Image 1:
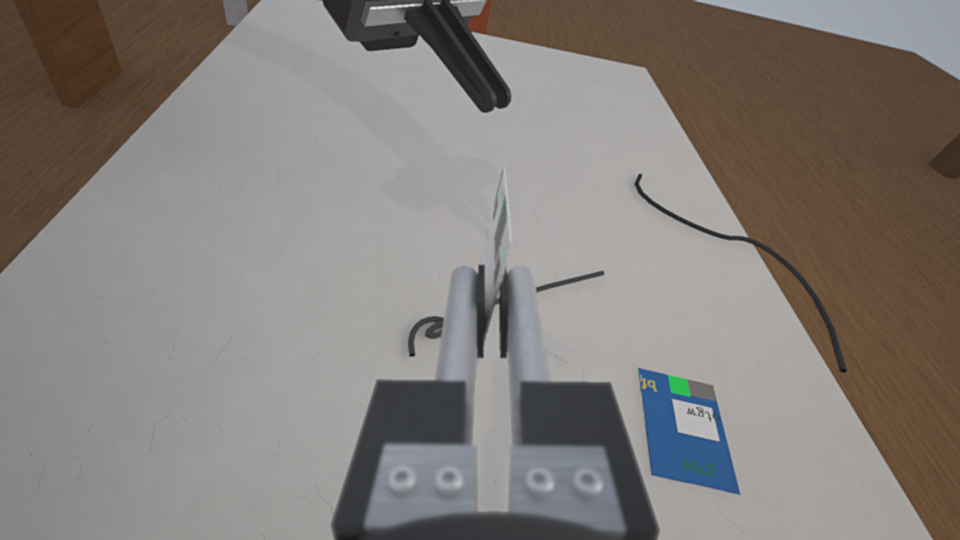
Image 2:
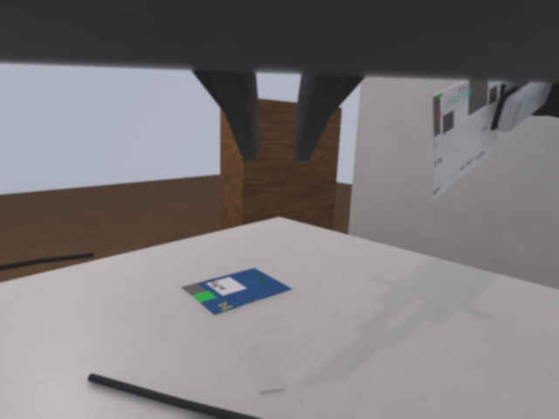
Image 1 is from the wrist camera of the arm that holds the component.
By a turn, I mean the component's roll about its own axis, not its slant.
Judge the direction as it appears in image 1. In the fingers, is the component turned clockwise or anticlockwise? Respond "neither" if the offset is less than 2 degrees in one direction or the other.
Clockwise
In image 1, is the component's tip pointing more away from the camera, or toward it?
Away
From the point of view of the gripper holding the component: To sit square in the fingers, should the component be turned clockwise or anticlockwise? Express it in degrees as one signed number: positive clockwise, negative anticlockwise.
-13
